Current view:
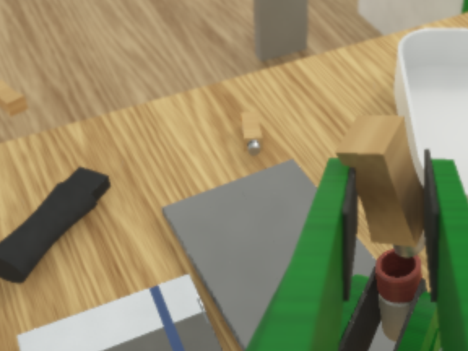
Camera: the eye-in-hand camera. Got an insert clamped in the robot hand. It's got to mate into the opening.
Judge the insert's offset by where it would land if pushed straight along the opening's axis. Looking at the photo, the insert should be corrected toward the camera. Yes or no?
No
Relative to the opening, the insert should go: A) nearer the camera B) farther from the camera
B
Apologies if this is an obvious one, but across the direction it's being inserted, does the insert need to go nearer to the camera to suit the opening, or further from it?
further
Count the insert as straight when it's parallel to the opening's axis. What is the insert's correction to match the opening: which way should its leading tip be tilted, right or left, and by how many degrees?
Left, 11 degrees
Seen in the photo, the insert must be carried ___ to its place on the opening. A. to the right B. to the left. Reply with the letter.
B
